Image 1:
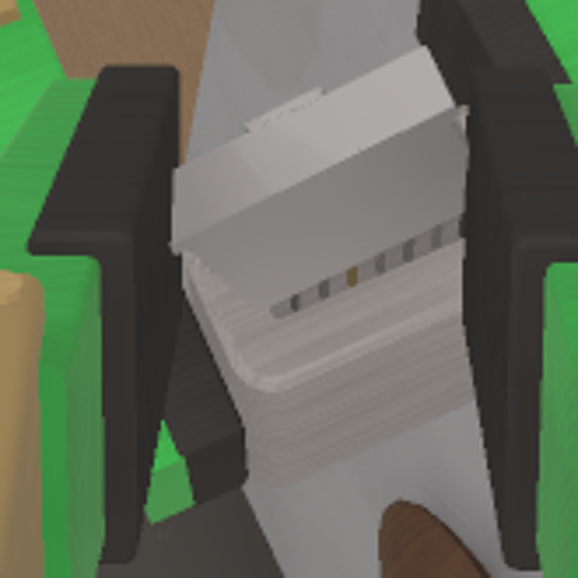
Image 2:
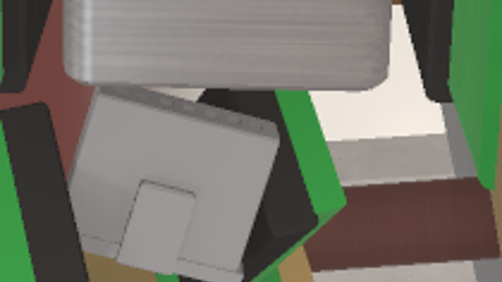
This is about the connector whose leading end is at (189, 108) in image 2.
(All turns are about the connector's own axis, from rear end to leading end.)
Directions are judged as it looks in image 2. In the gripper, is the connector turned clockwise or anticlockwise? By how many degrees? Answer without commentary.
22 degrees clockwise
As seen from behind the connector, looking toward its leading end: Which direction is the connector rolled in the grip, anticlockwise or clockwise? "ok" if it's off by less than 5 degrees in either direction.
anticlockwise
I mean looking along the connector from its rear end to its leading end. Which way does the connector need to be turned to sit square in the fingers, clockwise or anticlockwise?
clockwise
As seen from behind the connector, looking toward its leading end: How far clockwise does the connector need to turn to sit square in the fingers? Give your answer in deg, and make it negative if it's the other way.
22
